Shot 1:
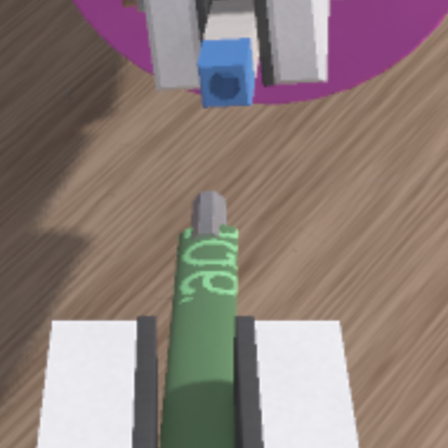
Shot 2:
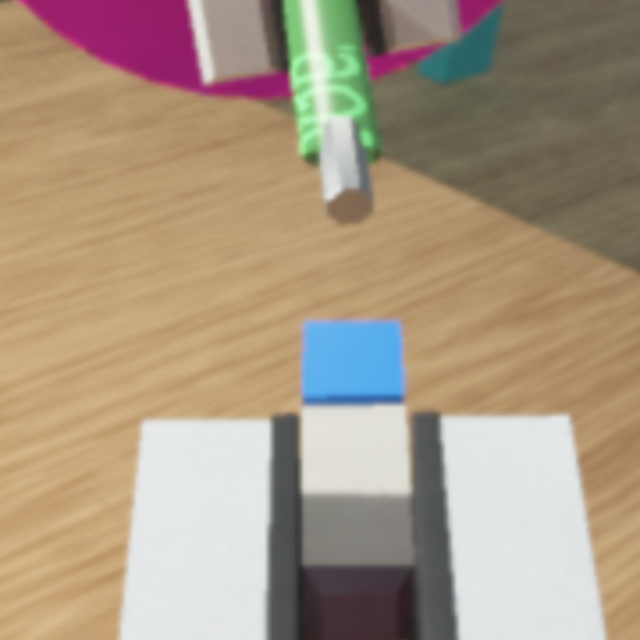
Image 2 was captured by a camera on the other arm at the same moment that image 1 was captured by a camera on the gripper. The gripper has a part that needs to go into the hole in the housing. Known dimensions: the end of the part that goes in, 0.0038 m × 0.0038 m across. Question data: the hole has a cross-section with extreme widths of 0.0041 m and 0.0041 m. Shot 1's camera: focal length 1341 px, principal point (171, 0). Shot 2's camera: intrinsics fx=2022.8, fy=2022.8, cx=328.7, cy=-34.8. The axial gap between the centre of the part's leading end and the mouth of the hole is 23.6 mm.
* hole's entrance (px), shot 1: (224, 85)
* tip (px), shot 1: (209, 204)
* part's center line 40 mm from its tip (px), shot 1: (198, 419)
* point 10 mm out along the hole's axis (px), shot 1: (217, 120)
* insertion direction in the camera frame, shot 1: [0.12, -0.38, 0.92]
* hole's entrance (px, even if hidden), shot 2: (351, 355)
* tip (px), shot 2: (349, 206)
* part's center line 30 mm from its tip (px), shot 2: (321, 11)
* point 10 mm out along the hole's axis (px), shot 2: (349, 267)
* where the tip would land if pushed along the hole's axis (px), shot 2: (355, 402)
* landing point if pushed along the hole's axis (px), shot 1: (226, 114)
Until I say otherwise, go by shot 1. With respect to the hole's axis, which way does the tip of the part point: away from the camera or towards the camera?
away
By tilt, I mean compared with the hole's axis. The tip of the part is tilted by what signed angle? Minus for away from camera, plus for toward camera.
-3°
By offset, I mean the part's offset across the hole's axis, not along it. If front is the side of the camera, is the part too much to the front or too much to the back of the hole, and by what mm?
Too much to the back, 4 mm.
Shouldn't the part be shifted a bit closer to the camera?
Yes
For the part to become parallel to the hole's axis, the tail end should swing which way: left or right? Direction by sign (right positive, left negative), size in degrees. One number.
-3
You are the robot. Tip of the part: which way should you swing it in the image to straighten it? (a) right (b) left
a
